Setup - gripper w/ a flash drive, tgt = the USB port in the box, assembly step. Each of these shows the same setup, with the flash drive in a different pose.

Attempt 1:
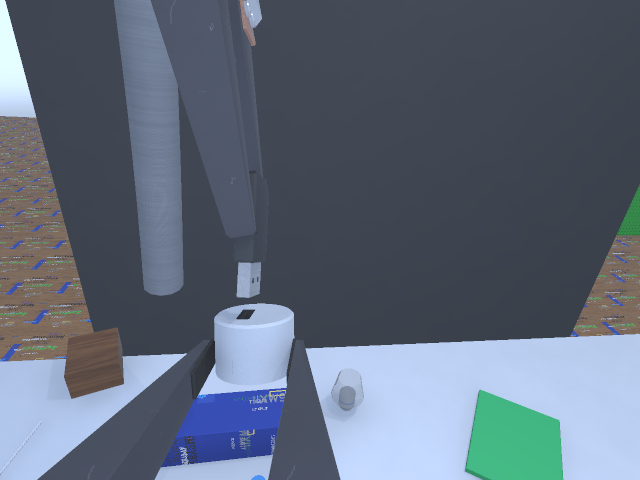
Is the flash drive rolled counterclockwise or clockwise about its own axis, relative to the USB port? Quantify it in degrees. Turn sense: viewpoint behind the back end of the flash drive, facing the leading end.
Clockwise, 7 degrees

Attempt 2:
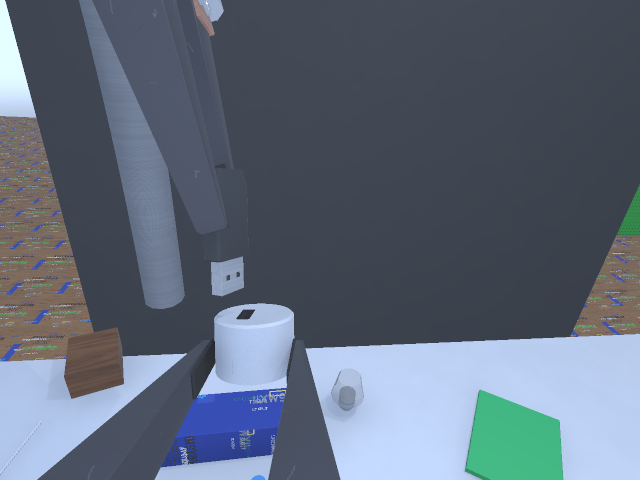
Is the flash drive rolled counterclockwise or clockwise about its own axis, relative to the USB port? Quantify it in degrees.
Clockwise, 24 degrees

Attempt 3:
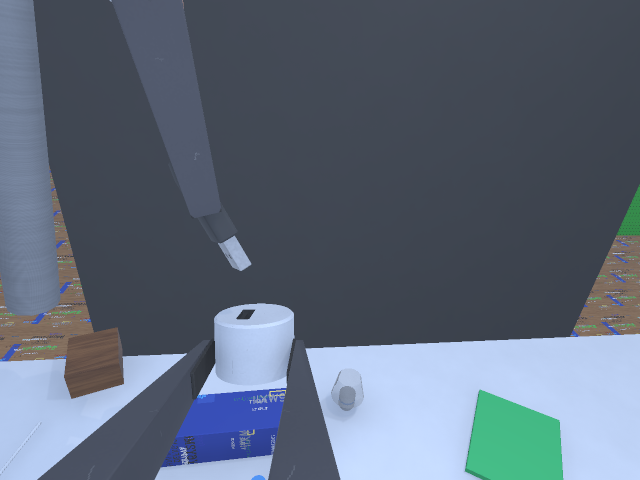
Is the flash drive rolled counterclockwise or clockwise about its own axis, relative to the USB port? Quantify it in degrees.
Counterclockwise, 28 degrees

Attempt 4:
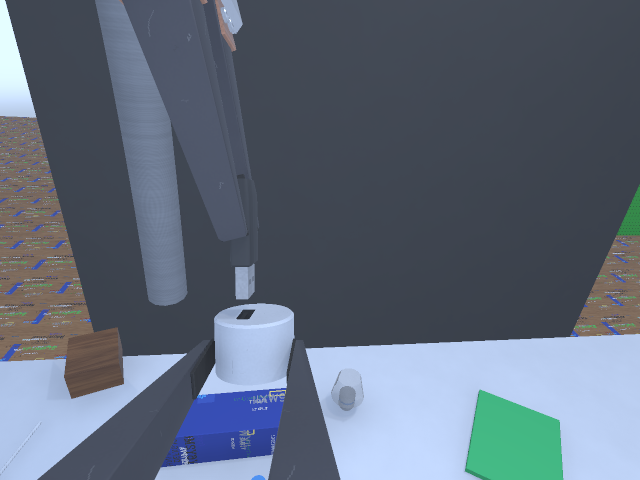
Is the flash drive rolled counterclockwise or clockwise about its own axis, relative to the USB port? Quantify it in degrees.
0 degrees

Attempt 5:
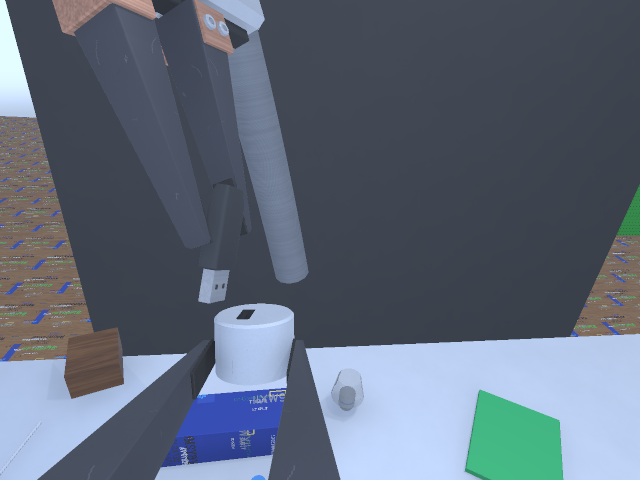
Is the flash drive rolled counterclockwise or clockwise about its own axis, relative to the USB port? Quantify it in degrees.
Clockwise, 12 degrees

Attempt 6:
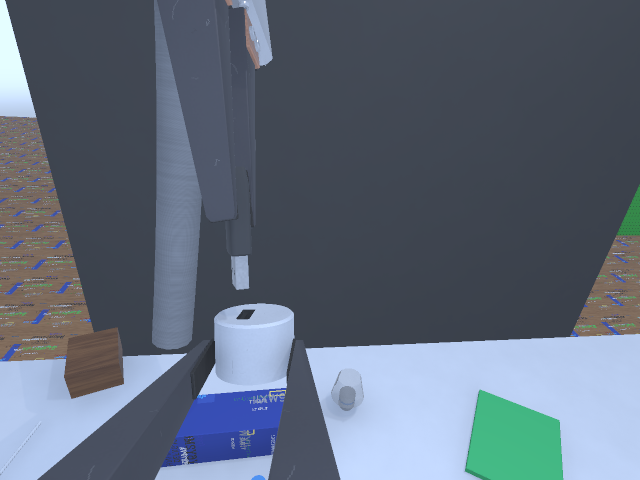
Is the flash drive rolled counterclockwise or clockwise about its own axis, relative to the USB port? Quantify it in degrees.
Counterclockwise, 21 degrees

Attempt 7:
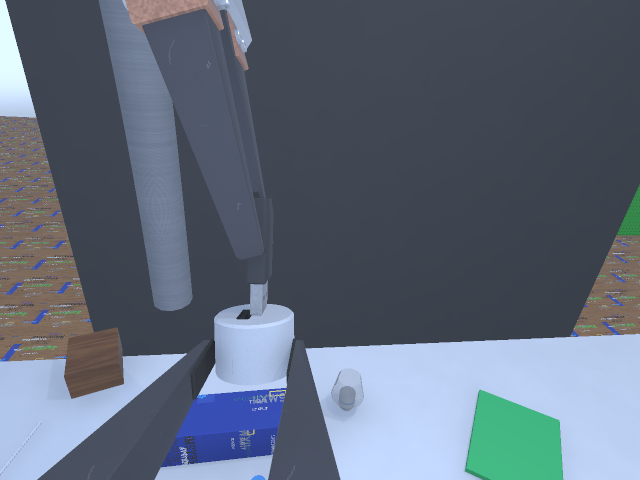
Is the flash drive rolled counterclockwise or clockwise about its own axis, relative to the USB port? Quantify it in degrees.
0 degrees
